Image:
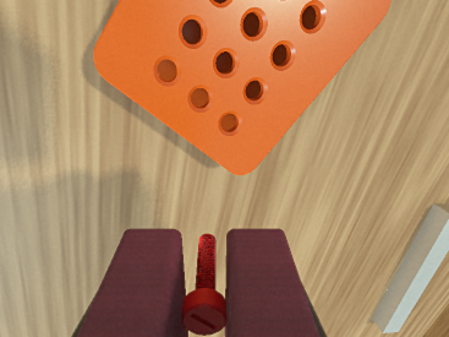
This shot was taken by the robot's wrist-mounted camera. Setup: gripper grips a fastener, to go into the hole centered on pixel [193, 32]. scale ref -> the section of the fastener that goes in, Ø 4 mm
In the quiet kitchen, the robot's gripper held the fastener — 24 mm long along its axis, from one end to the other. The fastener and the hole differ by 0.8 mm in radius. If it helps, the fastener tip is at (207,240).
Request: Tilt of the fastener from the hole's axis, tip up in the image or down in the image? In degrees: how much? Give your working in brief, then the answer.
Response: Tip at (207,240)
20 mm back along its center line: (204,303)
If it were straight, that would be at (225,302)
The difference has a component of 0.6 px up in the image
At about 4.07 px/mm, that's 0.6 / 4.07 = 0.1 mm
Its back end leans asin(0.1 / 20) = 0° that way
=> 0°

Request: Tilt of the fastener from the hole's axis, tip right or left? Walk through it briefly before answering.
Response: Tip at (207,240)
20 mm back along its center line: (204,303)
If it were straight, that would be at (225,302)
The difference has a component of 20.3 px left
At about 5.62 px/mm, that's 20.3 / 5.62 = 3.6 mm
Its back end leans asin(3.6 / 20) = 10° that way, so its tip points right
=> Right

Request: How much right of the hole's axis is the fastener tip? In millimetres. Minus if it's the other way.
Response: -2.6

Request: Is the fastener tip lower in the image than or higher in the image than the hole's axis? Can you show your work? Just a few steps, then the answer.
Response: Tip at (207,240), hole at (193,32)
Gap along the axis ≈ 36.4 mm
Pushed straight in, it lands at (189,177)
Its miss has a component of 143.3 px down in the image
Scale that way ≈ 3.61 px/mm
Offset = 143.3 / 3.61 = 39.7 mm
=> Lower

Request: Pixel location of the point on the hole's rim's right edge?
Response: (203,32)

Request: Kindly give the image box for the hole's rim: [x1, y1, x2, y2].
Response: [182, 19, 203, 44]

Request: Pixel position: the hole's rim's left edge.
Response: (182,32)

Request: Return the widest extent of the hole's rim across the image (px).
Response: 26 px

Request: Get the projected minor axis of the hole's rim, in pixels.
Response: 21 px

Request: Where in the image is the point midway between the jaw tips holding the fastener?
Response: (205,286)

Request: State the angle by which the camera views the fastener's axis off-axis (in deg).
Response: 34°

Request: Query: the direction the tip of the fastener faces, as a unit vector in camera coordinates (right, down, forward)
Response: [0.00, -0.54, 0.84]

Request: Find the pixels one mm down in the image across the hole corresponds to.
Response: 4.6
